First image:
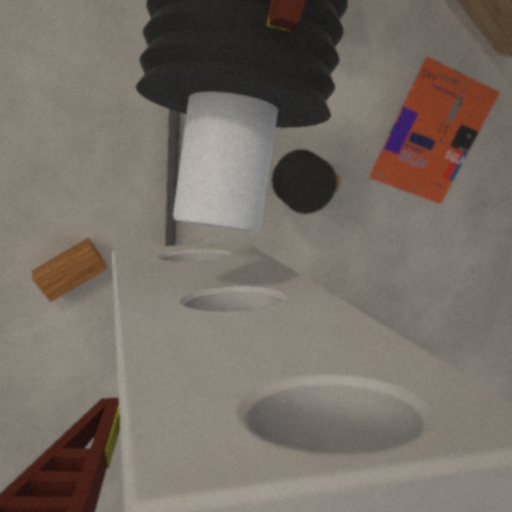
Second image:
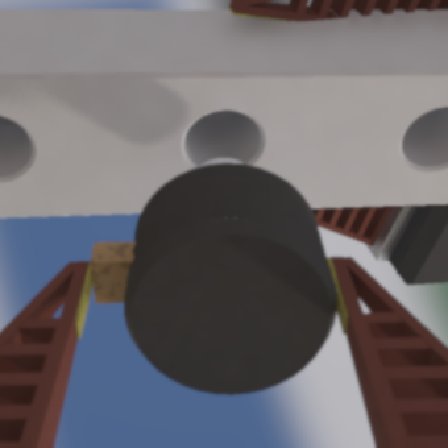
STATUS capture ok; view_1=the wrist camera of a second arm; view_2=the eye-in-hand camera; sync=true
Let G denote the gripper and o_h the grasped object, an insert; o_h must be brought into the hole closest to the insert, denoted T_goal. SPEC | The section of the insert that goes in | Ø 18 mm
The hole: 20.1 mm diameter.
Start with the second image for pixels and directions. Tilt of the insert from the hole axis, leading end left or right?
Right
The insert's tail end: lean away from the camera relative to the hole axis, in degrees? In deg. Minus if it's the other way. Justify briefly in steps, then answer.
Leading end at (223, 189)
30 mm back along its center line: (227, 260)
If it were straight, that would be at (241, 283)
The difference has a component of 22.0 px toward the camera
At about 3.29 px/mm, that's 22.0 / 3.29 = 6.7 mm
Its tail end leans asin(6.7 / 30) = 13° that way, so its leading end points away from the camera
Answer: -13
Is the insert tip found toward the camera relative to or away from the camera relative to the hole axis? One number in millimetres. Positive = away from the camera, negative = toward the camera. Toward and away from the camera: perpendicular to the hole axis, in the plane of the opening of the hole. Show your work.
The second image: leading end at (223, 189), hole at (223, 144)
The first image: leading end at (216, 226), hole at (232, 298)
Let g be the gap along the axis, d the offset away from the second image's camera, and s the offset to the right in the second image
s ≈ -2.2 mm
In the second image it looks 10.7 mm out along the axis: 0.61 g + 0.79 d + 0.01 s = 10.7
In the first image it looks 14.7 mm out along the axis: 0.97 g - 0.09 d - 0.21 s = 14.7
Solving: g = 14.9 mm, d = 2.1 mm
Answer: +2.1
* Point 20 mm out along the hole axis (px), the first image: (229, 200)
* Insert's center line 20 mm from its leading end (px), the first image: (230, 126)
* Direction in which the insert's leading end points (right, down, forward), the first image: [-0.14, 0.99, 0.08]
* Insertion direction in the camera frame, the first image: [0.04, 0.97, 0.22]
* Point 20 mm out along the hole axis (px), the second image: (234, 195)
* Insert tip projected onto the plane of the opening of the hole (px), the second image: (216, 152)
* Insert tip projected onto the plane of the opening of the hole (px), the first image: (219, 297)
